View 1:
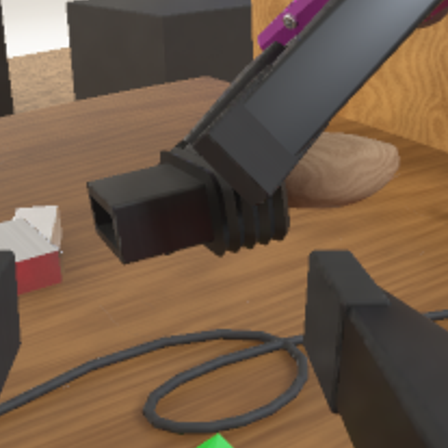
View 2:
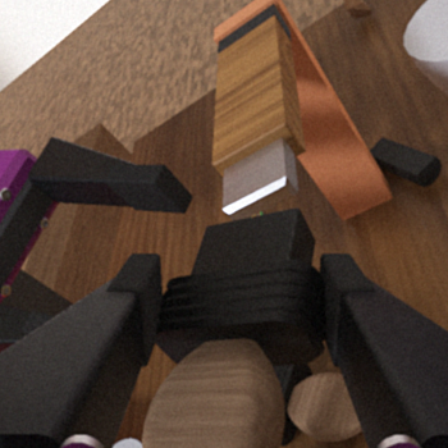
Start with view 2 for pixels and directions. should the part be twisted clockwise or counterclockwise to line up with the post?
counterclockwise
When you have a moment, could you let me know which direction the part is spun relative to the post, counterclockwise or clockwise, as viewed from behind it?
Clockwise
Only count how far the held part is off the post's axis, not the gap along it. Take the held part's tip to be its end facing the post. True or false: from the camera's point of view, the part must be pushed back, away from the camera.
True
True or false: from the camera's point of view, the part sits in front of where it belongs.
True
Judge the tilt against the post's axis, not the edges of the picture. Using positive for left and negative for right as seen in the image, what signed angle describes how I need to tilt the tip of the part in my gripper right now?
12°
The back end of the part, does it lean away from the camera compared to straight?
Yes
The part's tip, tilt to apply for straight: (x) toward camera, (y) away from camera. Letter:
y
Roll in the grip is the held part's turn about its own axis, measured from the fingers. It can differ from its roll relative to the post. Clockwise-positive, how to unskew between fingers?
+26°
